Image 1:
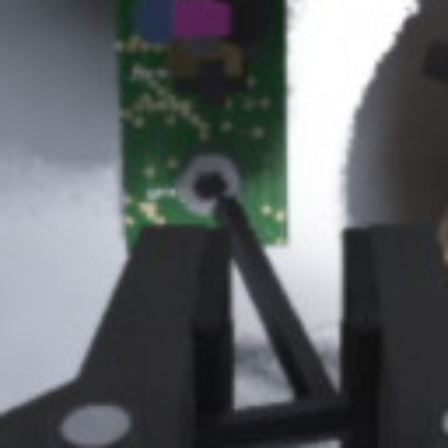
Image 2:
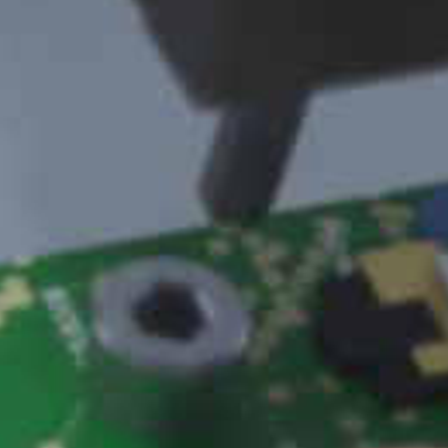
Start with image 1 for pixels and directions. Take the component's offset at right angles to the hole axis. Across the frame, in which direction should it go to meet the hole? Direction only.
left

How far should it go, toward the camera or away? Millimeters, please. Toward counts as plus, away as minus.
-1.4 mm

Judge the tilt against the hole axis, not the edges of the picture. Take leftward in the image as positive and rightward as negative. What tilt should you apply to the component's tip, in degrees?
-10°

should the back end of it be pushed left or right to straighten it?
left

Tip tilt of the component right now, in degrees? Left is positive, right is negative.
+10°
